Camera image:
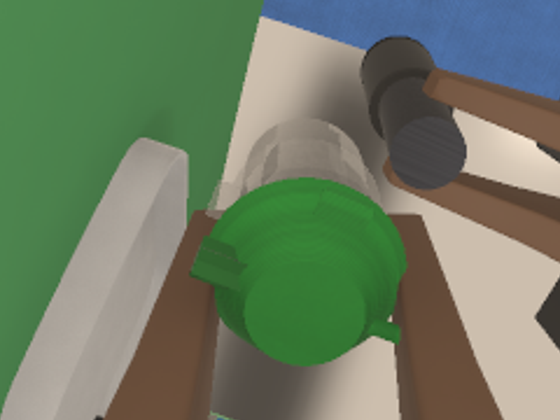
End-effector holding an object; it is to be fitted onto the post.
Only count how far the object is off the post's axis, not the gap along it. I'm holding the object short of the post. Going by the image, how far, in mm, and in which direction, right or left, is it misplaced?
26.5 mm, left
